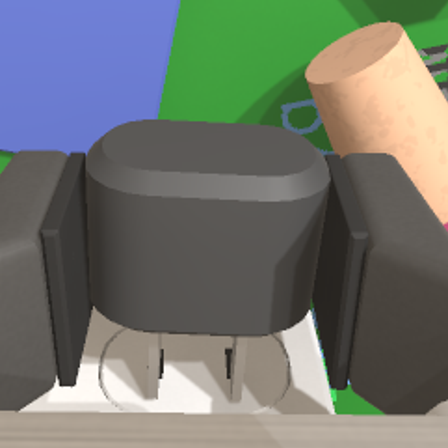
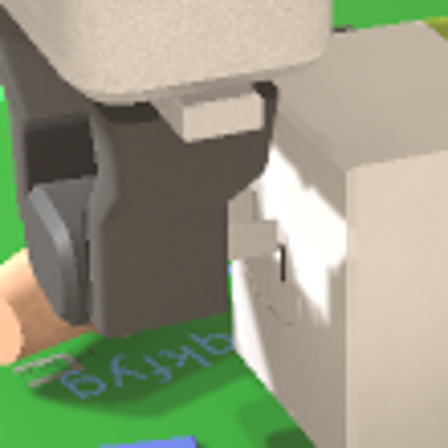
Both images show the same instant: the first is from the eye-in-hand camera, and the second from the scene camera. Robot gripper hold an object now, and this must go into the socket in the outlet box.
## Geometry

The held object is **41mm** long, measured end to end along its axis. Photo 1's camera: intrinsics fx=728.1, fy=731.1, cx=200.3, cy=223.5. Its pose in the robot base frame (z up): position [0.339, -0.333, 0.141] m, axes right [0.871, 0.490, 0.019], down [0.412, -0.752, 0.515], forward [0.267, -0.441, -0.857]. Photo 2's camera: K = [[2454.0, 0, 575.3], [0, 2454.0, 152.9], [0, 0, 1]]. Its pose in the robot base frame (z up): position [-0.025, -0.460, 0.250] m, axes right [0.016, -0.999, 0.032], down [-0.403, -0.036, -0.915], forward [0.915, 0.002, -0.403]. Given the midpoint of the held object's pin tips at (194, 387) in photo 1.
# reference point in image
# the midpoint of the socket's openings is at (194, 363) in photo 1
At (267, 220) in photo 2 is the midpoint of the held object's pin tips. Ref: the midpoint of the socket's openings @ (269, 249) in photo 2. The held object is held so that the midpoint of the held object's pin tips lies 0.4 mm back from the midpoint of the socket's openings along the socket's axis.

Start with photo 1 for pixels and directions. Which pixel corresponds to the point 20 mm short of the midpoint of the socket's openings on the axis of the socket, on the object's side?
(195, 261)
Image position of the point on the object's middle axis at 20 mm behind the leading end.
(200, 283)
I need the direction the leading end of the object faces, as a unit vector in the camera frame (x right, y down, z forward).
[-0.05, 0.86, 0.51]
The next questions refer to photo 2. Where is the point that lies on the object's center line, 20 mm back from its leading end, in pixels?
(160, 237)
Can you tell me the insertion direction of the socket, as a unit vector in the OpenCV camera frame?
[0.88, -0.16, 0.44]
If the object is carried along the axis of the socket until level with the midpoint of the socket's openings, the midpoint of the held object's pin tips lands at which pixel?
(269, 219)
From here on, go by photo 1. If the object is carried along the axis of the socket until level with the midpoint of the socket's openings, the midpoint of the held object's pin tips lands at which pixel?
(194, 389)
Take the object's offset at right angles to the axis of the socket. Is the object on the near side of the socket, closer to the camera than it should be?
Yes
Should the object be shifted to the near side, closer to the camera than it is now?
No
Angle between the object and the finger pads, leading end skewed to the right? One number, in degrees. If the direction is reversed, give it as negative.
-3
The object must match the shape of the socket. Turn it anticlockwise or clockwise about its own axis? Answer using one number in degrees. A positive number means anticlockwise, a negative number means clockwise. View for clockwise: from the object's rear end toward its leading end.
2
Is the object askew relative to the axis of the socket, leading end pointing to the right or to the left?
left
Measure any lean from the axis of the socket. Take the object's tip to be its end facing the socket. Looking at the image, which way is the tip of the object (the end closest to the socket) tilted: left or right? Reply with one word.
left
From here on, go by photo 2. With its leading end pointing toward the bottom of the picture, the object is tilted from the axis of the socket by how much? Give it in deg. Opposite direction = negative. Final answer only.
1
